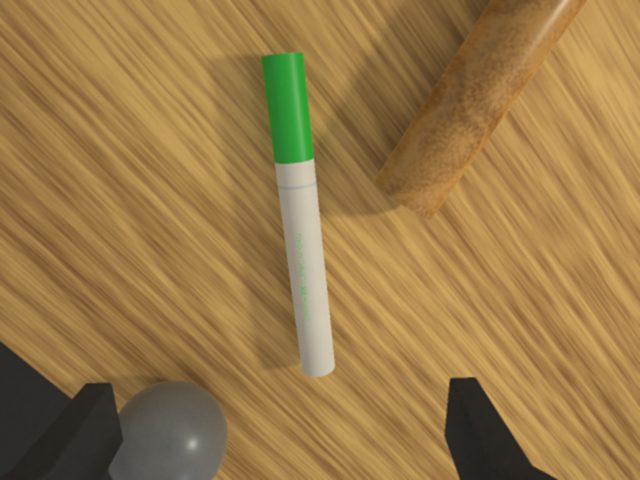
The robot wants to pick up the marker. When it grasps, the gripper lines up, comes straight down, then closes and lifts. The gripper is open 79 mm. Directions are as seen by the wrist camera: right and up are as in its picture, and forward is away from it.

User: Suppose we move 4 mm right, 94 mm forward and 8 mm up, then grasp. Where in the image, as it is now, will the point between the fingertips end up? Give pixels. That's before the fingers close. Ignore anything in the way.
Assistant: (307, 313)

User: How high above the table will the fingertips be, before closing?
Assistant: 14 mm

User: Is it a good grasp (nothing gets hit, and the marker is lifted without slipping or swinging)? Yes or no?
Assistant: No

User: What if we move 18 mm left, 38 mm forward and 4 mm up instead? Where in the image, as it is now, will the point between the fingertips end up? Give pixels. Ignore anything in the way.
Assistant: (235, 355)
